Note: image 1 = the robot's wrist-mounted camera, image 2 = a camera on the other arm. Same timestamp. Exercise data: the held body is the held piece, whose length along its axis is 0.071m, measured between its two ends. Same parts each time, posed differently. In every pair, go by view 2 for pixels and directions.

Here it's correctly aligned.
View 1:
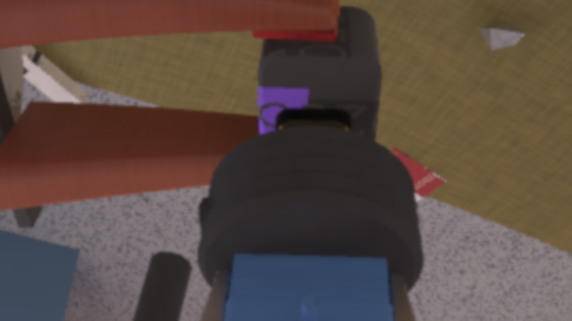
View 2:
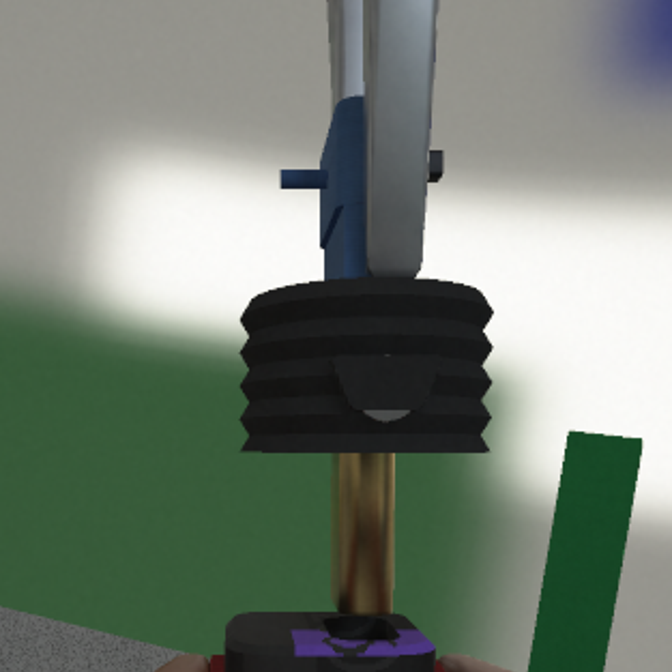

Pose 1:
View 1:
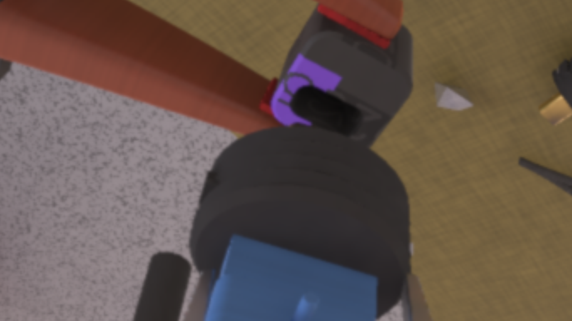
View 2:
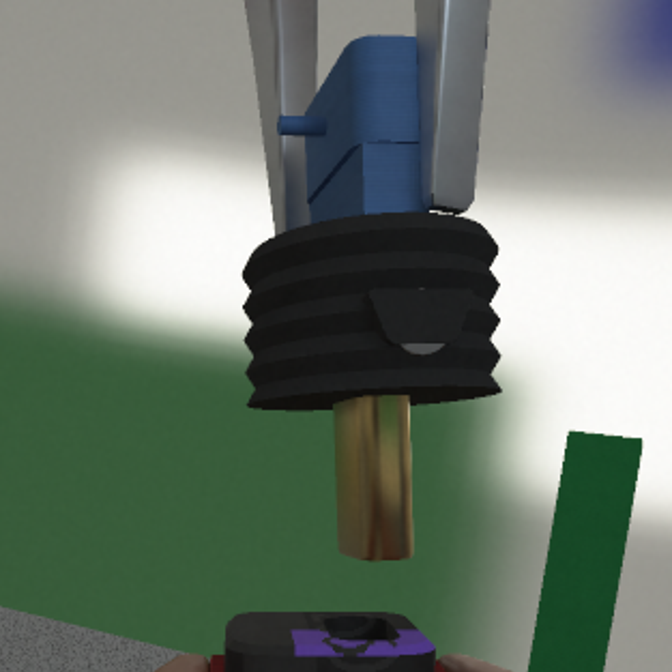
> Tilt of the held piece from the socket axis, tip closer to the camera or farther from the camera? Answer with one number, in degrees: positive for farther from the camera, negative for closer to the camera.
-0.8
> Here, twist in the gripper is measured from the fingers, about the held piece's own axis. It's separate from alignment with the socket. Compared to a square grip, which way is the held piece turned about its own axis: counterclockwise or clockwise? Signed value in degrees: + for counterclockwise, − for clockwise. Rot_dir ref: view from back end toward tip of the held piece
-17.1
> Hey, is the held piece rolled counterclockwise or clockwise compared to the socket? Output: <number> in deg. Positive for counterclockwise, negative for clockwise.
9.7
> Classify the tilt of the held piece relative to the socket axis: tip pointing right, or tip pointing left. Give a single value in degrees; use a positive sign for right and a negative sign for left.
2.4
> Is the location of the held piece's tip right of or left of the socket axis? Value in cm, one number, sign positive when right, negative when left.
0.2
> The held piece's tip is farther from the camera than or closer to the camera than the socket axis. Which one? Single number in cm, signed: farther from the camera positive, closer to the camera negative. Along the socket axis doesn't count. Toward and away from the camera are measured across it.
0.0
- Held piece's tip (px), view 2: [374, 555]
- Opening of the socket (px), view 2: [360, 628]
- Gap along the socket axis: 1.1 cm

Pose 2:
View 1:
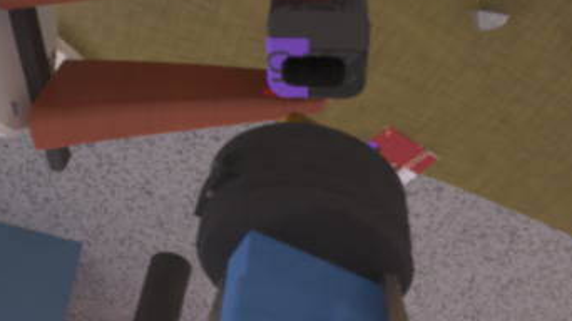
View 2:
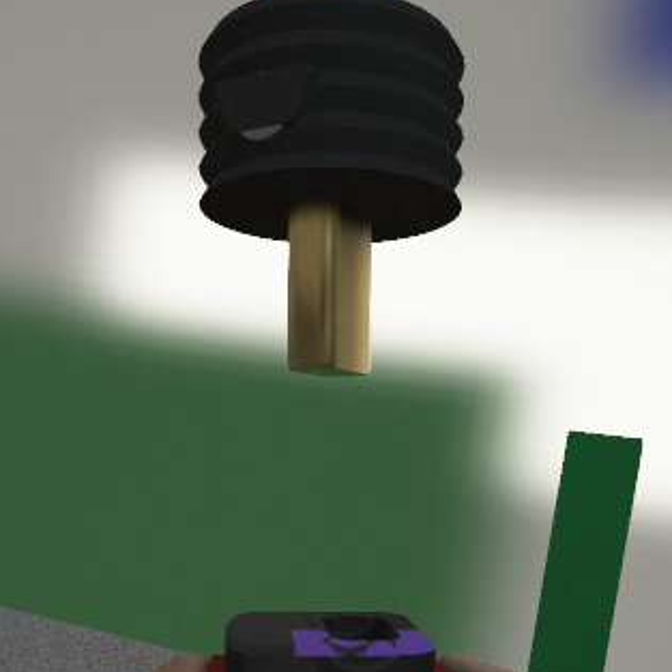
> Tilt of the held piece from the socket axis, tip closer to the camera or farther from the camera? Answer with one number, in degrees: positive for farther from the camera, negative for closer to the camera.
0.0
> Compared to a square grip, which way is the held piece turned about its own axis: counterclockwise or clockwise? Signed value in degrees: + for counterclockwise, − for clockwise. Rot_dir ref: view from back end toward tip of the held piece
-29.4
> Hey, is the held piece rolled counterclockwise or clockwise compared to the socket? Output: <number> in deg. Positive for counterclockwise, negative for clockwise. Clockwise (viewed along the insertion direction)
-29.4
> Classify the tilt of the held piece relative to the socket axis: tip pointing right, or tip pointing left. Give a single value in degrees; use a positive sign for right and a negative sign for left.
0.0
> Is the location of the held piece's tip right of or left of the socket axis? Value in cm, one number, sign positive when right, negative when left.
-0.5
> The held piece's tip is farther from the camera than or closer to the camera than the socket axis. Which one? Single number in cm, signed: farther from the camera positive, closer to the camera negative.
-0.1
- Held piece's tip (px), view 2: [329, 372]
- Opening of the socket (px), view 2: [360, 628]
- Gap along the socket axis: 3.9 cm

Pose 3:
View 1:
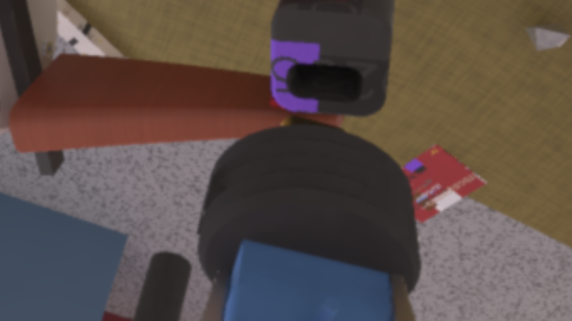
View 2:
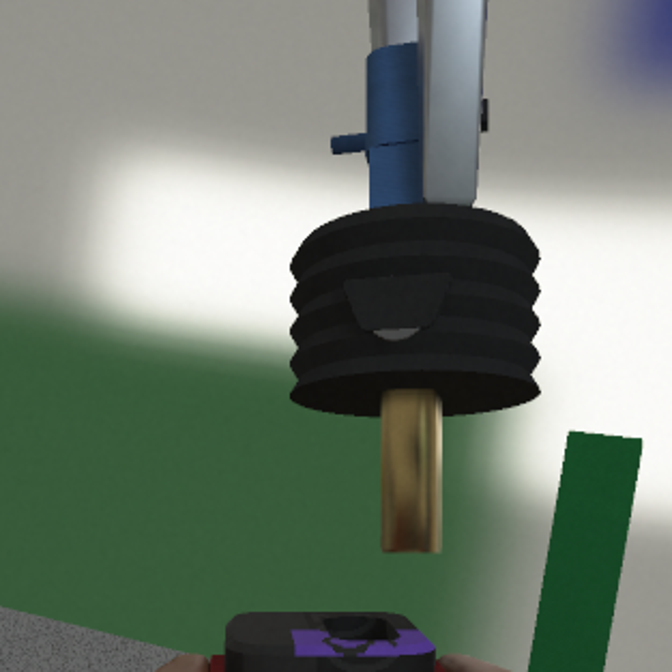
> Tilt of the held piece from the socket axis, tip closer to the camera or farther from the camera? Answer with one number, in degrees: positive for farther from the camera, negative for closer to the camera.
-6.0
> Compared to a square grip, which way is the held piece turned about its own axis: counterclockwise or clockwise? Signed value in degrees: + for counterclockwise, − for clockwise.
-16.4
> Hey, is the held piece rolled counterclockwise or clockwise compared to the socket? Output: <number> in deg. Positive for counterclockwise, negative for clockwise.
-16.4
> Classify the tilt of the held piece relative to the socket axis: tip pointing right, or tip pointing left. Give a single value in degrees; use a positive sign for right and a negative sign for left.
0.6
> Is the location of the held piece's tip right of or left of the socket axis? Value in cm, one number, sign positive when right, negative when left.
0.8
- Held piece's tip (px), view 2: [412, 552]
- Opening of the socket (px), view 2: [360, 628]
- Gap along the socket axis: 1.2 cm

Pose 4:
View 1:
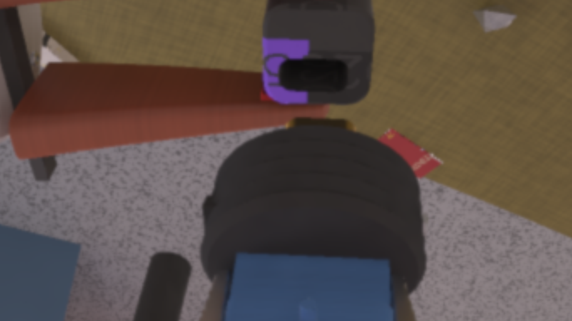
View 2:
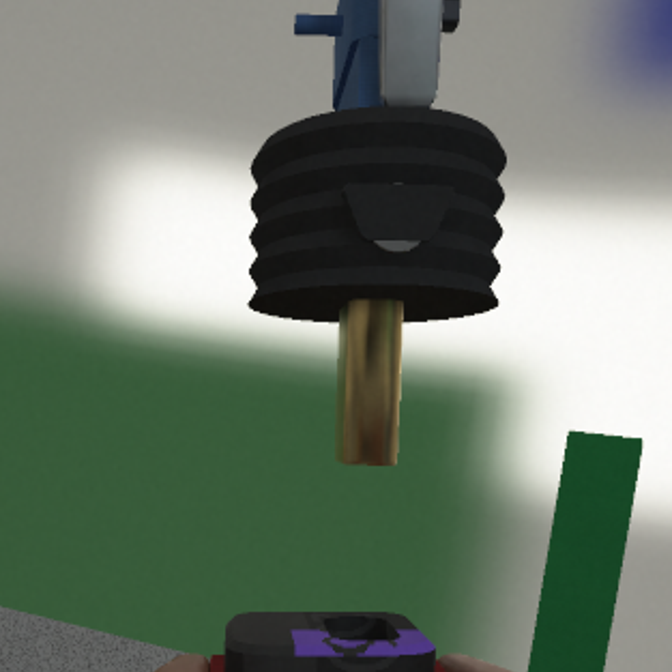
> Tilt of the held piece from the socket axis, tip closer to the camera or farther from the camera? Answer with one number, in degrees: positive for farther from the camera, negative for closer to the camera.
1.3
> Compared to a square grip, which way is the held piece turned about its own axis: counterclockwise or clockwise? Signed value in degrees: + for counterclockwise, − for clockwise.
0.0
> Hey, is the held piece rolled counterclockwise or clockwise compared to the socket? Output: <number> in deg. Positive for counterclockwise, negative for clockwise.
0.0
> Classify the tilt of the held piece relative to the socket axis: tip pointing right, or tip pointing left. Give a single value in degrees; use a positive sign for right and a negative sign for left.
-1.4
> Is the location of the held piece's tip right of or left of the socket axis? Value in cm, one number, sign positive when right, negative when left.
0.0
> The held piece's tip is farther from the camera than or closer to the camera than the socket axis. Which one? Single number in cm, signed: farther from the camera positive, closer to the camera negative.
0.2
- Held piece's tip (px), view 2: [364, 463]
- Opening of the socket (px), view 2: [360, 628]
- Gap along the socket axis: 2.5 cm
